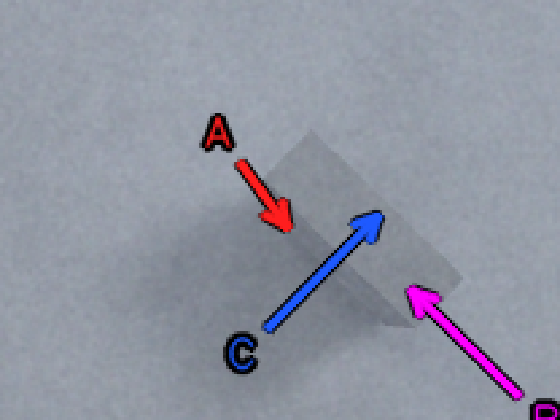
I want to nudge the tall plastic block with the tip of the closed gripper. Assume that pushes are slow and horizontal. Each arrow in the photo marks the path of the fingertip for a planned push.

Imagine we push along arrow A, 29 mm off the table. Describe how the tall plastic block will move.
It slides, and turns counterclockwise by about 15° (seen from above).
